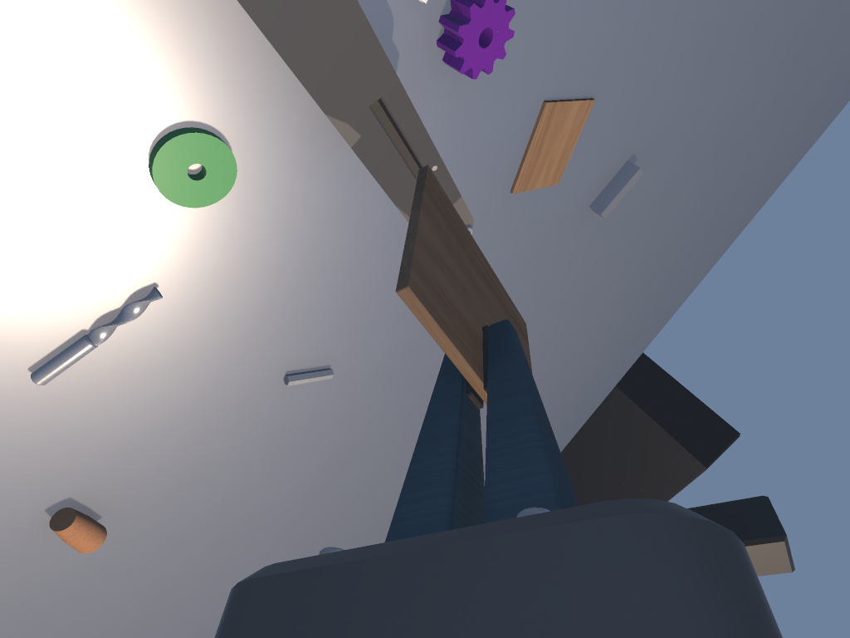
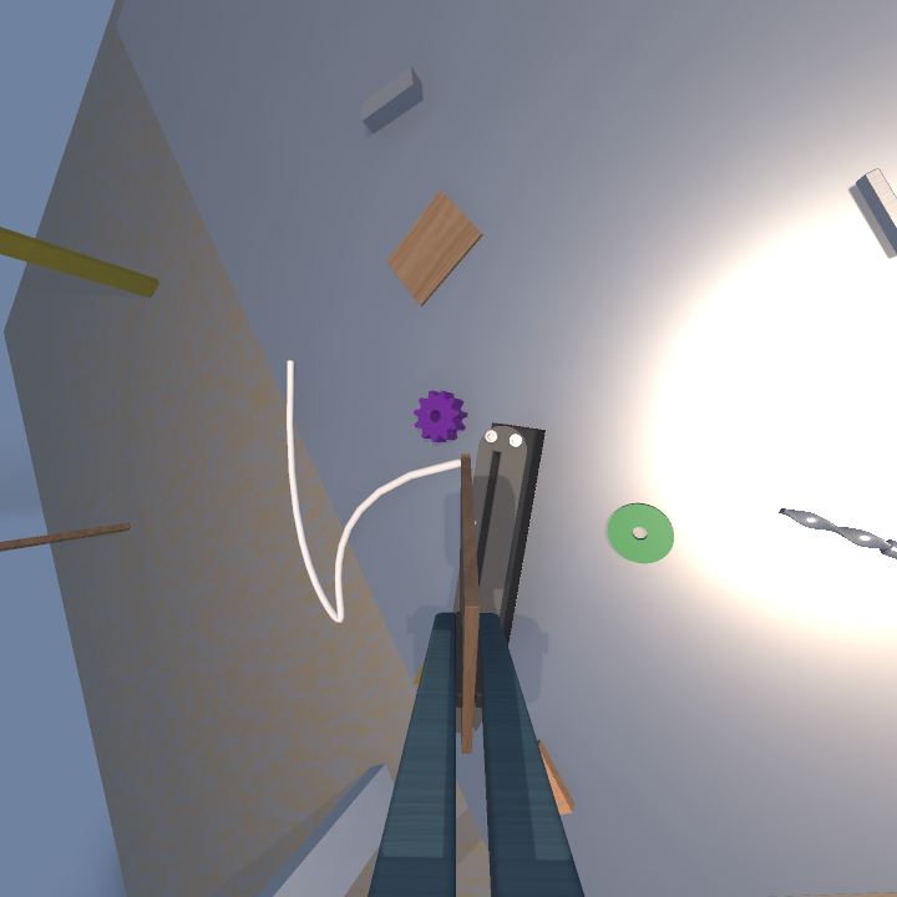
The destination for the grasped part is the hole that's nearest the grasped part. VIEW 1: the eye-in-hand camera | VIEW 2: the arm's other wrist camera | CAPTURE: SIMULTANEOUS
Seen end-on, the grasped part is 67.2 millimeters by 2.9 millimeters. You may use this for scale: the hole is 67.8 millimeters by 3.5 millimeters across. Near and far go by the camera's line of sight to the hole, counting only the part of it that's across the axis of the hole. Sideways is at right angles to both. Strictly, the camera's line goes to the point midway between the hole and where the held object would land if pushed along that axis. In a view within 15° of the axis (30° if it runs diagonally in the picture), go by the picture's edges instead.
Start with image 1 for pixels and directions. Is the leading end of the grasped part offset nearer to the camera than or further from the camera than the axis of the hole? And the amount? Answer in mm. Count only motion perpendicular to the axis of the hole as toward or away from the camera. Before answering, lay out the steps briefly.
Image 1: leading end at [479, 255], hole at [421, 176]
Image 2: leading end at [464, 531], hole at [485, 524]
Let g be the gap along the axis, d the offset away from image 1's camera, and s the offset to the right in image 1
s ≈ 0.4 mm
In image 1 it looks 29.9 mm out along the axis: 0.73 g + 0.69 d = 29.9
In image 2 it looks 6.9 mm out along the axis: 0.33 g - 0.78 d + 0.54 s = 6.9
Solving: g = 35.0 mm, d = 6.3 mm
=> Further, 6.3 mm
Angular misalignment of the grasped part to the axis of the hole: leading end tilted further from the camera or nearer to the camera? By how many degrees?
Further, 29 degrees
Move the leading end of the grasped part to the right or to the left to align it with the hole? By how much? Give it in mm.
Left, 0.4 mm
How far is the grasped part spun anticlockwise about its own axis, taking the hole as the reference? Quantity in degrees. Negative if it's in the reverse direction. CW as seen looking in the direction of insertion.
4
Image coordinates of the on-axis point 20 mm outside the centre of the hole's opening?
[448, 215]
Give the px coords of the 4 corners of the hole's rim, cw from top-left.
[371, 107], [381, 99], [457, 224], [449, 229]
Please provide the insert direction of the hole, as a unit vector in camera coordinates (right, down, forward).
[-0.43, -0.77, 0.48]
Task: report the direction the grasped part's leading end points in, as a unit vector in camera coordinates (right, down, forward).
[0.08, -0.68, 0.73]
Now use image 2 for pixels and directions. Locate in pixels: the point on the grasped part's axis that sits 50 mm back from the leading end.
[468, 674]
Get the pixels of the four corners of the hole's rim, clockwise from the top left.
[492, 451], [500, 452], [477, 596], [470, 594]
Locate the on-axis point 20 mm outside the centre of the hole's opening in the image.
[473, 536]
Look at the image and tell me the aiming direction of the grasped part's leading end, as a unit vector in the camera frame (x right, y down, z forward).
[0.02, -0.52, 0.85]
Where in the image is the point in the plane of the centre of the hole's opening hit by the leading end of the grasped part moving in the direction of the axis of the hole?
[485, 511]
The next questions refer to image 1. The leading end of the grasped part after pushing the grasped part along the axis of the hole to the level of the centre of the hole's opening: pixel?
[430, 186]
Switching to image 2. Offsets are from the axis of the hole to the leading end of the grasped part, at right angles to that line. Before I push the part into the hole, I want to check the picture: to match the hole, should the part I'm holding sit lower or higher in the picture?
lower
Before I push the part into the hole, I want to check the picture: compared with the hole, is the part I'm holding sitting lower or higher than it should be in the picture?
higher
